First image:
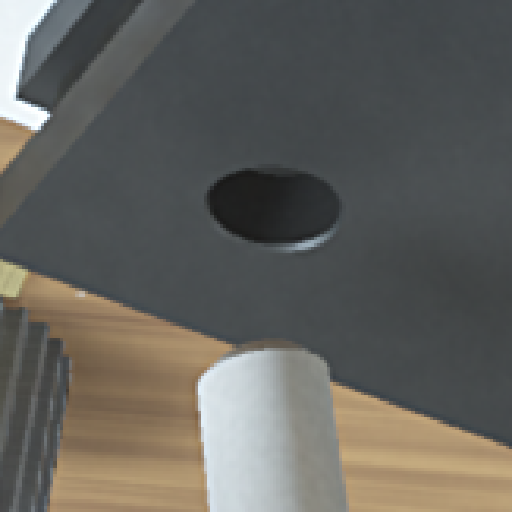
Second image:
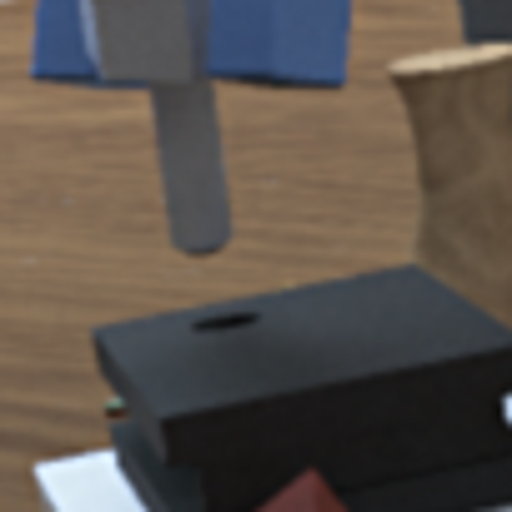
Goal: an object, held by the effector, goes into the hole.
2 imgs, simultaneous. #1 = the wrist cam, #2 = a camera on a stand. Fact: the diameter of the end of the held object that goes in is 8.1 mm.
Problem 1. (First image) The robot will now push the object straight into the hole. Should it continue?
Not yet. Swing the object's rear end 12° left and 5° toward the camera, pivoting on its tip. Move the object 1 mm toward the camera. Then slide it straight in.
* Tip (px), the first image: (261, 361)
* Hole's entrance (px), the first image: (274, 209)
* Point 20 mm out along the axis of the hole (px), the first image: (248, 496)
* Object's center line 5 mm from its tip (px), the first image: (270, 438)
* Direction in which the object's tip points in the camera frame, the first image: [-0.16, -0.73, 0.66]
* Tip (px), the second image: (203, 246)
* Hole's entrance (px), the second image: (225, 322)
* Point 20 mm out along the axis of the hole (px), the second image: (198, 170)
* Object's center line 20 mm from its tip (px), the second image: (183, 101)
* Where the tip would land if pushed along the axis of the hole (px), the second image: (217, 325)
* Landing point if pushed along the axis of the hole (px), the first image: (273, 222)
